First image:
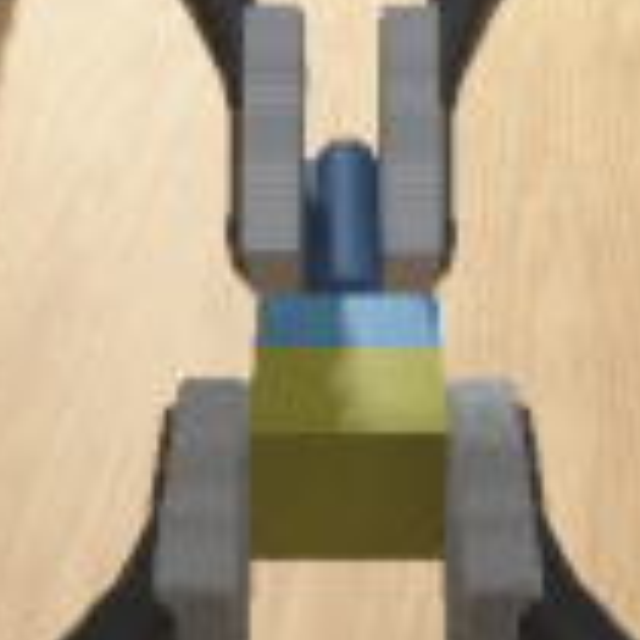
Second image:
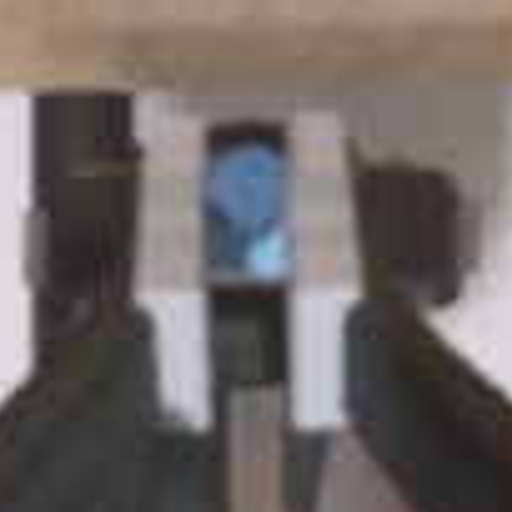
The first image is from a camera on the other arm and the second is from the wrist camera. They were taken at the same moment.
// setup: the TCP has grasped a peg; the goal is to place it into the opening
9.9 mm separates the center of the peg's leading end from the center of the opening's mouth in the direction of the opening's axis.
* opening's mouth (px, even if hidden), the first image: (347, 357)
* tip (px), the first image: (347, 306)
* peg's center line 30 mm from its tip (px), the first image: (346, 177)
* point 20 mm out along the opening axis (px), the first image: (347, 260)
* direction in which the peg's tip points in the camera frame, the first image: [0.00, 0.46, -0.89]
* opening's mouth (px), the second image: (252, 212)
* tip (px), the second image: (252, 207)
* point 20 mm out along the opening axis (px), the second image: (252, 201)
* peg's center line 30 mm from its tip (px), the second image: (251, 187)
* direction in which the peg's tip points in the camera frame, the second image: [0.00, 0.28, 0.96]
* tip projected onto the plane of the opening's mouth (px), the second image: (252, 212)
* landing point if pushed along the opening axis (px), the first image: (347, 357)
